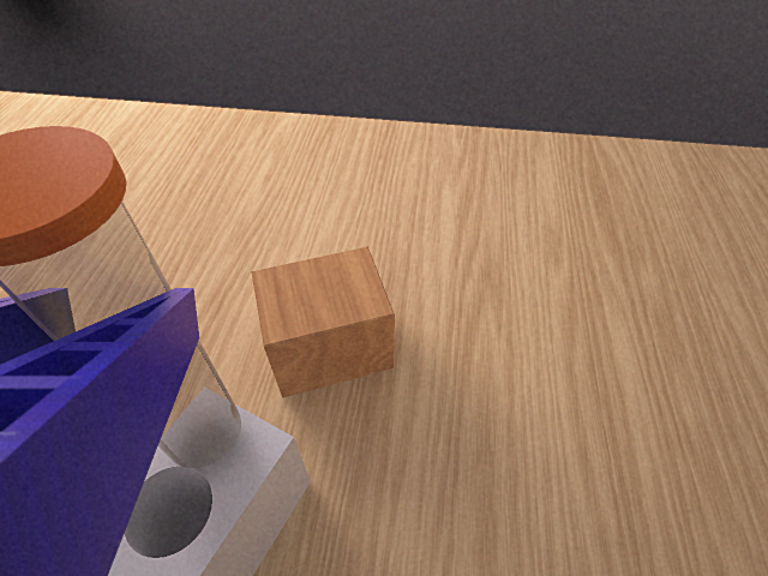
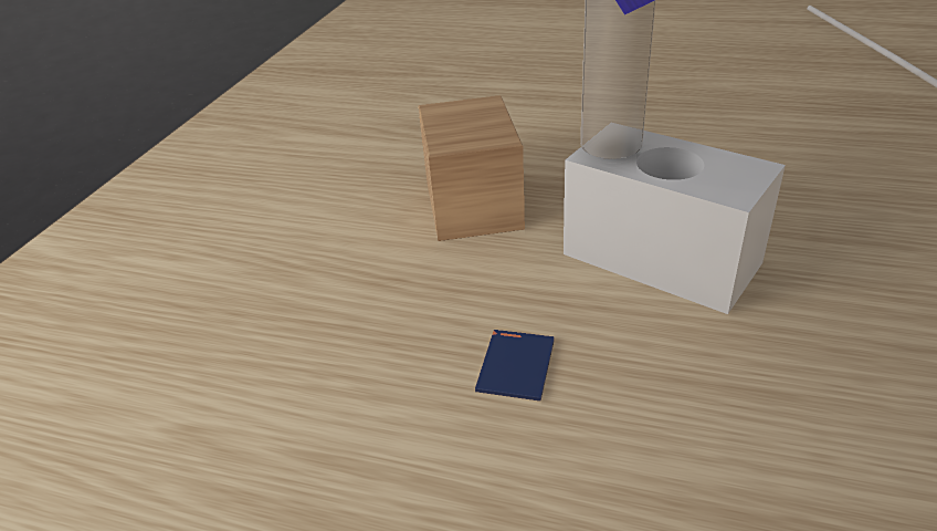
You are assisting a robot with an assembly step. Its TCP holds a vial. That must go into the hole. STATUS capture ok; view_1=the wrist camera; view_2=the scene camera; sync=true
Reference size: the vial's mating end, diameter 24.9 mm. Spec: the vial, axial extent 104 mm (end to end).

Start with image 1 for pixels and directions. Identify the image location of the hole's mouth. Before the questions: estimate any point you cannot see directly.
(168, 509)

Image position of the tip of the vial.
(204, 431)

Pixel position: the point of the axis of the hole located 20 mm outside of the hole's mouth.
(143, 489)

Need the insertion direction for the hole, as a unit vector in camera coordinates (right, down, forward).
[0.00, 0.63, 0.77]

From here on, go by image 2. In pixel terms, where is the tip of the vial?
(611, 145)

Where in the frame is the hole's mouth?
(669, 163)

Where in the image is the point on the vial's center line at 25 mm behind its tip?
(614, 87)

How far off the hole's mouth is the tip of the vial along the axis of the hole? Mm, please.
4 mm

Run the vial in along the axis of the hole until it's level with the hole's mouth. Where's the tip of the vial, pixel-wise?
(610, 154)

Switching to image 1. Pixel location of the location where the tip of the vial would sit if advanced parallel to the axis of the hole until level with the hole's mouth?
(207, 436)

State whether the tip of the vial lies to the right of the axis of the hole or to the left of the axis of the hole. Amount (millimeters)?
6 mm right

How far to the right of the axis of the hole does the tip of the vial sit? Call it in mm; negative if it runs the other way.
6

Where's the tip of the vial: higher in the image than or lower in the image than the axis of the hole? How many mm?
23 mm higher

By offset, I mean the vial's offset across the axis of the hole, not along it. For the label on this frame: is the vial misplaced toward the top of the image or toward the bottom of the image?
Top

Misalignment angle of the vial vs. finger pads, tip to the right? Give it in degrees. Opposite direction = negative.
0

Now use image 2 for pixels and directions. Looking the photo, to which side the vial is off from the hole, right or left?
Left

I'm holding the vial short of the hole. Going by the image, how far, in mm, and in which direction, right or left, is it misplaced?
24 mm, left
